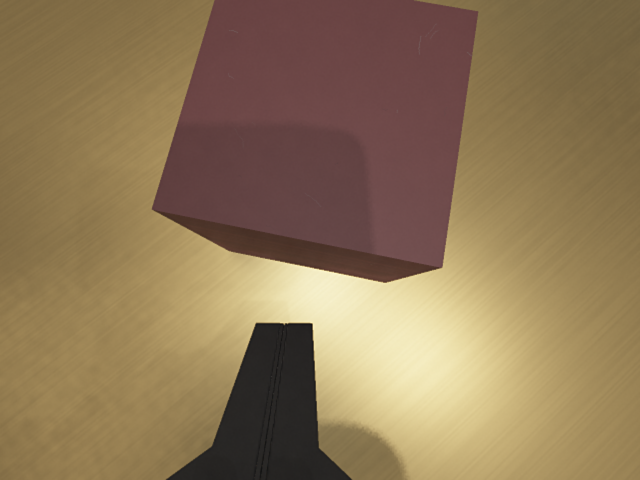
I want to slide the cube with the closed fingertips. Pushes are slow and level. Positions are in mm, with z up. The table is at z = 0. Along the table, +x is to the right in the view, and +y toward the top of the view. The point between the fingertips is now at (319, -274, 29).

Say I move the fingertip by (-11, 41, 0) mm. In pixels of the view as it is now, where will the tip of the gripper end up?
(250, 203)

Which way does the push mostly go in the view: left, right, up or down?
up

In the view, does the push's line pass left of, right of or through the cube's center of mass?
Left of it

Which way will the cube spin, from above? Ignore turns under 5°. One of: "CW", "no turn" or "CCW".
CW

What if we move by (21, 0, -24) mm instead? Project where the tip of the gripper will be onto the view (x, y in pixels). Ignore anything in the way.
(350, 333)
